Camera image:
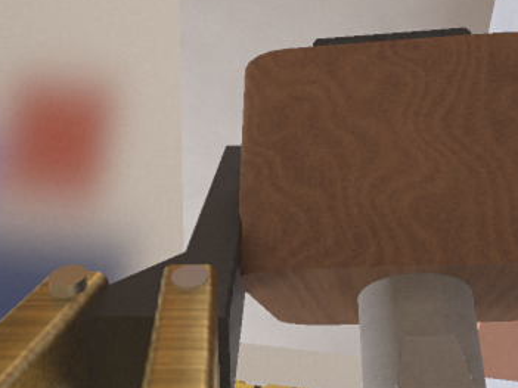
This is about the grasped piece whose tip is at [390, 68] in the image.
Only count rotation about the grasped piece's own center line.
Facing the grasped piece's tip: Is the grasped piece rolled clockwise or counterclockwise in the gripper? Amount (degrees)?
clockwise, 8.3 deg
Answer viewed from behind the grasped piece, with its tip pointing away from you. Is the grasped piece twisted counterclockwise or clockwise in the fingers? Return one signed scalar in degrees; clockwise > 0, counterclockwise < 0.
-8.3
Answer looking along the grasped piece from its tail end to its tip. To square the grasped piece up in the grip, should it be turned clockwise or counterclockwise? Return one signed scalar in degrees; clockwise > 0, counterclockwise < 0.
8.3
